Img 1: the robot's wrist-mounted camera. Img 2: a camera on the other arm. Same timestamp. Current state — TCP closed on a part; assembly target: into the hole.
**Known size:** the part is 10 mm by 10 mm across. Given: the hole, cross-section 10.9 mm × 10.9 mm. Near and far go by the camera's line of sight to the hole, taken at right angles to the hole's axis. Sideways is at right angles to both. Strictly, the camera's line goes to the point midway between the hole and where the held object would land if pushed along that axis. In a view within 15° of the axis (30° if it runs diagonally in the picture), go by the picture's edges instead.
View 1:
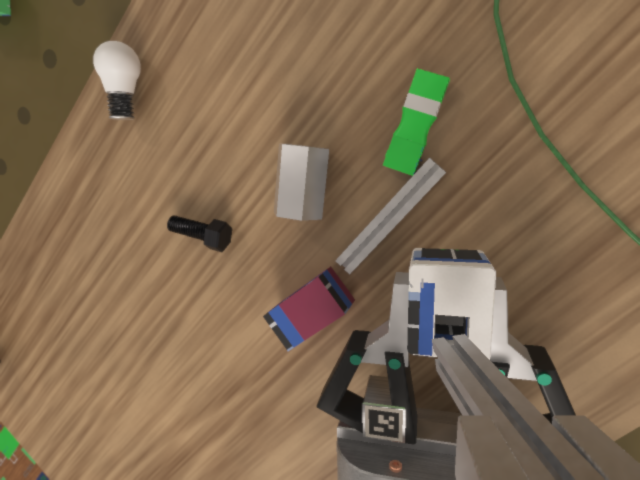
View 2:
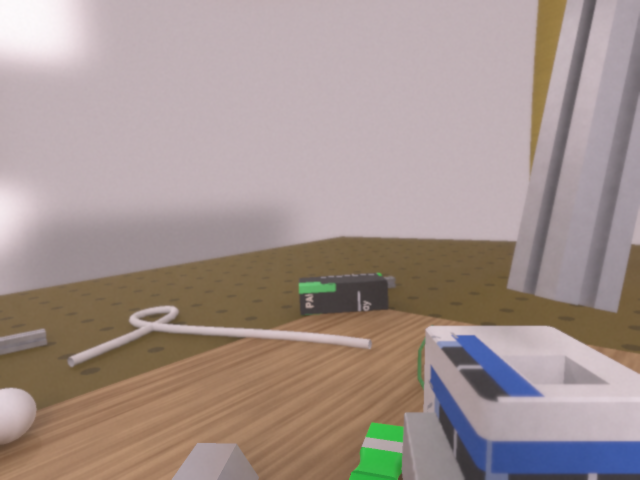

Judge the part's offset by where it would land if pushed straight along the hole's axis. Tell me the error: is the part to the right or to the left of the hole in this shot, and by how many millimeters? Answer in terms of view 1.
To the left, 1.1 millimeters
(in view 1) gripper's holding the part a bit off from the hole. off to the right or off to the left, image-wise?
to the left
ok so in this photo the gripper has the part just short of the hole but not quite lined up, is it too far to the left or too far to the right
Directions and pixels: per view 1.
too far to the left
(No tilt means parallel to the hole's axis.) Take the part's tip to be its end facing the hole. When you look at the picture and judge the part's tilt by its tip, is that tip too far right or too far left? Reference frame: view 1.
The tip is too far left.
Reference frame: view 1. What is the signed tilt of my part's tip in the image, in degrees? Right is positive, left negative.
-12.4°
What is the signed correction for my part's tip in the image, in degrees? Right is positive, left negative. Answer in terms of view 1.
12.4°
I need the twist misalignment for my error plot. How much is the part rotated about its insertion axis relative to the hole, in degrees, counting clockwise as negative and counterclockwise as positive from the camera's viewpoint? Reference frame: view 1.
10.0°
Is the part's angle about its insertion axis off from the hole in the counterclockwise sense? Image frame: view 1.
Yes.
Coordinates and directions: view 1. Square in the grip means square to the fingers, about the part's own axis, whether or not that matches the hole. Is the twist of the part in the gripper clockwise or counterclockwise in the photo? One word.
counterclockwise
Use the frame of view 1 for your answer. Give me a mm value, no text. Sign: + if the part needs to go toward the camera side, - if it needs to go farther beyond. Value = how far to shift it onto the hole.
2.1
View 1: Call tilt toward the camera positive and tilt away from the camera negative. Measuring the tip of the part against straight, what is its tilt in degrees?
-3.2°
